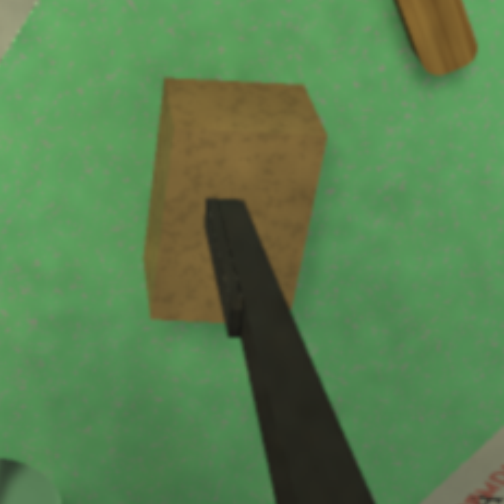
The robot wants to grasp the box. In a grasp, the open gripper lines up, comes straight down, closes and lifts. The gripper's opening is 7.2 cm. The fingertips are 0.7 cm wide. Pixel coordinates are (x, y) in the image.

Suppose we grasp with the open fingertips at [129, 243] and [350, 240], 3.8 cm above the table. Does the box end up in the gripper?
No.
